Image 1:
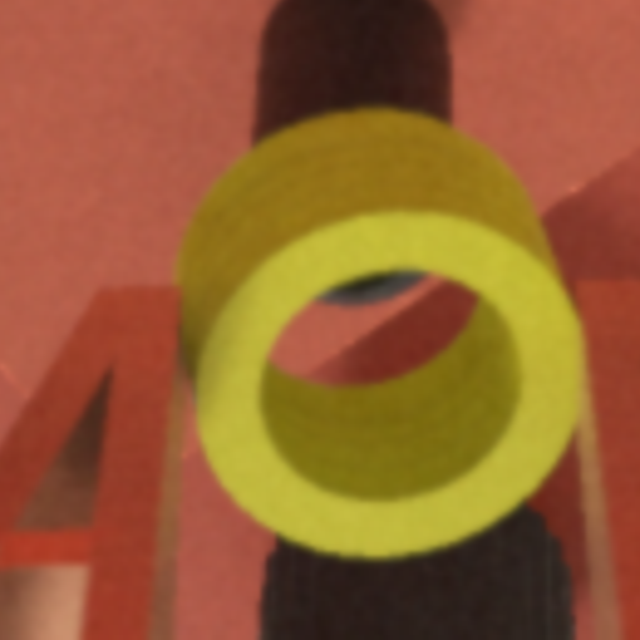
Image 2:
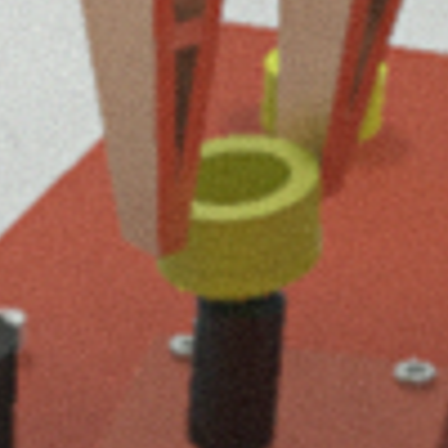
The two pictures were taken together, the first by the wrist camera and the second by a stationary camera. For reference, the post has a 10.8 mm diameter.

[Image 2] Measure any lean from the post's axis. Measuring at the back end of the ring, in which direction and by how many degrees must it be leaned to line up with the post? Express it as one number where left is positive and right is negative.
-7°

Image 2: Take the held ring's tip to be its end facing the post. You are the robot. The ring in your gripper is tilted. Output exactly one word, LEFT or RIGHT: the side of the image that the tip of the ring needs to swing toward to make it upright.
LEFT

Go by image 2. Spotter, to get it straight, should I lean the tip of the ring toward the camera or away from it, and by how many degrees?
Toward the camera, 6°
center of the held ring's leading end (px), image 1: (359,275)
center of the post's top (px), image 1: (348,235)
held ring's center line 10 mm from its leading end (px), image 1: (389,381)
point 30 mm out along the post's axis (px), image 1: (335,573)
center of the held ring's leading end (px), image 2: (239,256)
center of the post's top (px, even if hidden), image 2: (242,283)
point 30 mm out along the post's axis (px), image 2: (263,38)
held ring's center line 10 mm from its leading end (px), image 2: (234,180)
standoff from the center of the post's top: 3.5 mm
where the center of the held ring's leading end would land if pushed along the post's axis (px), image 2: (237,284)
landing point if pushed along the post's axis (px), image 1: (360,240)
